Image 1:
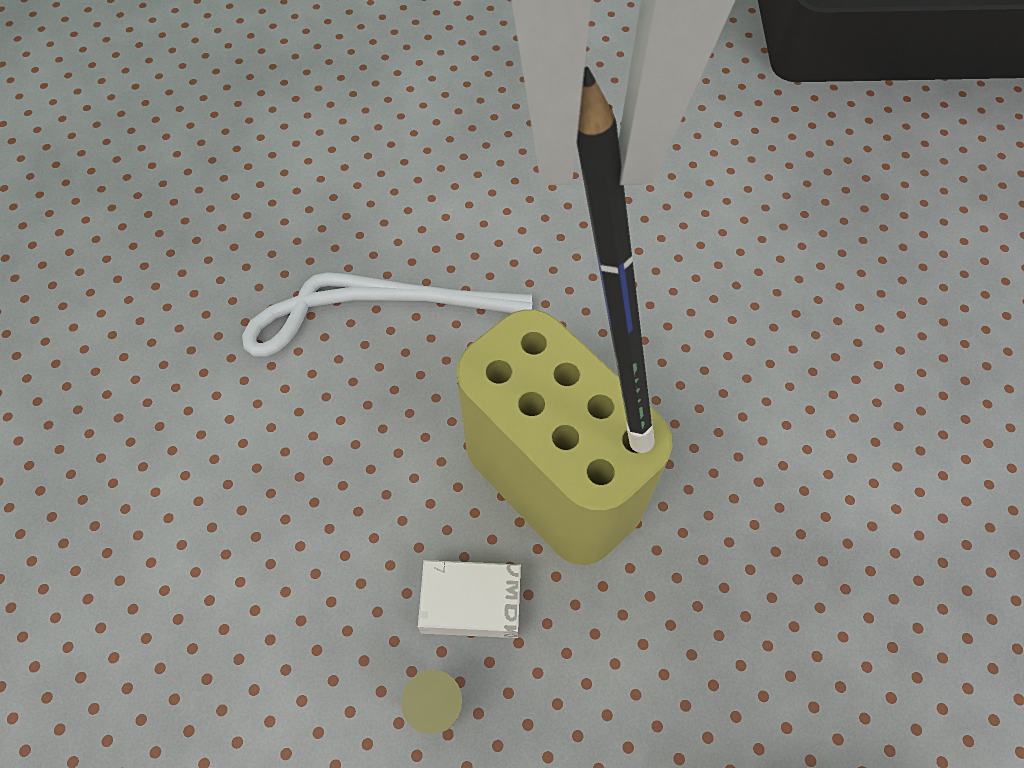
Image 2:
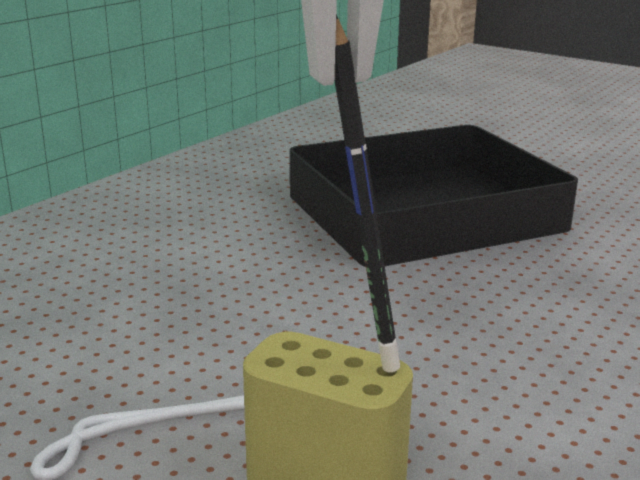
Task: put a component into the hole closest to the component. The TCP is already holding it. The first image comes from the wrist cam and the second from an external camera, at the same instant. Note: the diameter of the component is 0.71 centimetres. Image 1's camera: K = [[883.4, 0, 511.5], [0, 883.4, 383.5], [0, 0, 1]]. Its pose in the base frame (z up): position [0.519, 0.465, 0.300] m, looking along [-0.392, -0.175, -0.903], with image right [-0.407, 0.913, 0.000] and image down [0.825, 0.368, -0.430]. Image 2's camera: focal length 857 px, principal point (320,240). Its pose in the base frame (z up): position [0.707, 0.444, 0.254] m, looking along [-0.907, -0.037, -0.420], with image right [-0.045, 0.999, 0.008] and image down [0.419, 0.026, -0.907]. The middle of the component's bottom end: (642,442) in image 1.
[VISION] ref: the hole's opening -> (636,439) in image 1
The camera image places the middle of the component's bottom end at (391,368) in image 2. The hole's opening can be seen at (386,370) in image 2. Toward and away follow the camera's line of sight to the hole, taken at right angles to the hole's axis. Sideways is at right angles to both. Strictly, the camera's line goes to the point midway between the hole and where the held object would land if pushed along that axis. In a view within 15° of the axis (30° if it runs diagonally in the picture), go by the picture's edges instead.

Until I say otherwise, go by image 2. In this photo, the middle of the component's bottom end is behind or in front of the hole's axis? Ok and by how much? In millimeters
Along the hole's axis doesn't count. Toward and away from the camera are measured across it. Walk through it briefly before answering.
Image 2: leading end at (391,368), hole at (386,370)
Image 1: leading end at (642,442), hole at (636,439)
Let g be the gap along the axis, d the offset away from image 2's camera, and s the offset to the right in image 2
s ≈ 2.0 mm
In image 2 it looks 1.0 mm out along the axis: 0.84 g + 0.55 d = 1.0
In image 1 it looks -0.2 mm out along the axis: 0.39 g + 0.91 d - 0.11 s = -0.2
Solving: g = 1.6 mm, d = -0.7 mm
=> 0.7 mm in front

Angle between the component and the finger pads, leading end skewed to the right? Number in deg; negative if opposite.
11

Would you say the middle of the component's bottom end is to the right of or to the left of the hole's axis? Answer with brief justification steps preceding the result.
Leading end at (391,368), hole at (386,370)
Gap along the axis ≈ 1.7 mm
Pushed straight in, it lands at (391,372)
Its miss has a component of 5.0 px to the right
Scale that way ≈ 2.52 px/mm
Offset = 5.0 / 2.52 = 2.0 mm
=> right

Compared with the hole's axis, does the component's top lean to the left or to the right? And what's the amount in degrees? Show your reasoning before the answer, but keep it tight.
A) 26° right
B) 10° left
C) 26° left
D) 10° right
Leading end at (391,368)
50 mm back along its center line: (374,260)
If it were straight, that would be at (397,255)
The difference has a component of 22.9 px to the left
At about 2.7 px/mm, that's 22.9 / 2.7 = 8.5 mm
Its top leans asin(8.5 / 50) = 10° that way, so its leading end points to the right
=> B

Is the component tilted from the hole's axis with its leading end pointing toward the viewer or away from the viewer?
away

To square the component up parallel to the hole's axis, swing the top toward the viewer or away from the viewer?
away

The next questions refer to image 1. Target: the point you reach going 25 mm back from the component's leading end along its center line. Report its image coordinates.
(636,406)

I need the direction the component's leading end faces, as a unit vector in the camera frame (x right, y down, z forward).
[0.19, 0.43, 0.88]

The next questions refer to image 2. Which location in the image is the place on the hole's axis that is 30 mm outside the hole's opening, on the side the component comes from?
(389,304)

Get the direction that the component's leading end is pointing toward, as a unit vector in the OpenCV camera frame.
[0.17, 0.87, 0.47]

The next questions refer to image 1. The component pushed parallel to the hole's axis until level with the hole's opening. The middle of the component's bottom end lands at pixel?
(641,444)

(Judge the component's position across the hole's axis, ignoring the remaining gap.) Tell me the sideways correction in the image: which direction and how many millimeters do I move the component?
Left, 1.9 mm

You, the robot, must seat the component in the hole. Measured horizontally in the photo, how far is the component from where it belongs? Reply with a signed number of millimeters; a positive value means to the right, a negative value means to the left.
+1.9 mm

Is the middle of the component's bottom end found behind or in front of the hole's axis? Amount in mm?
1.0 mm in front

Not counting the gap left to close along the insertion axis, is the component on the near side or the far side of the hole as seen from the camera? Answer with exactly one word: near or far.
near
